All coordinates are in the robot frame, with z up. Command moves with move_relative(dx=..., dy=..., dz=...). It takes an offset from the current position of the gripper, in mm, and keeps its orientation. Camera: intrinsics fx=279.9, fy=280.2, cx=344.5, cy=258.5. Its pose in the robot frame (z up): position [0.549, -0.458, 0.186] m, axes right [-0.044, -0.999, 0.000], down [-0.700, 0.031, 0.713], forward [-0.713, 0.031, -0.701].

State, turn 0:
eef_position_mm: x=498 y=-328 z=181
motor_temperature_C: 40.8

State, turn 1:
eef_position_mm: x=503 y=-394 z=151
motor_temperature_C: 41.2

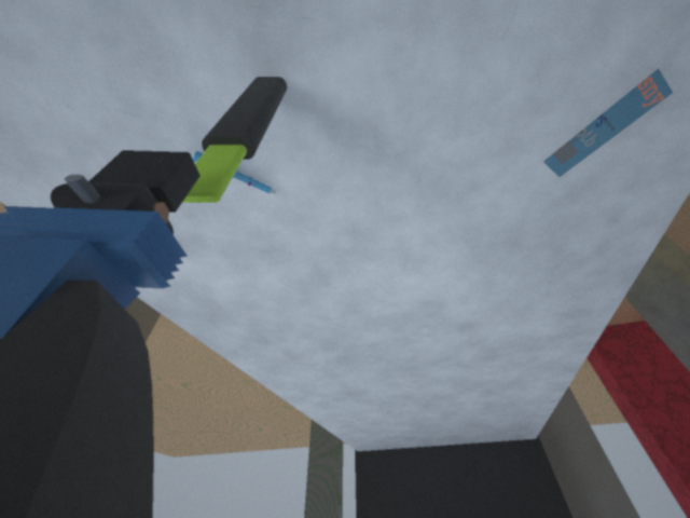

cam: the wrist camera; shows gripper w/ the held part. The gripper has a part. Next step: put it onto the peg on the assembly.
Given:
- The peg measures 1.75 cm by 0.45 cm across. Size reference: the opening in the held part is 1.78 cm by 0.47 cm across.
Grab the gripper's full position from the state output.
x=503 y=-394 z=151
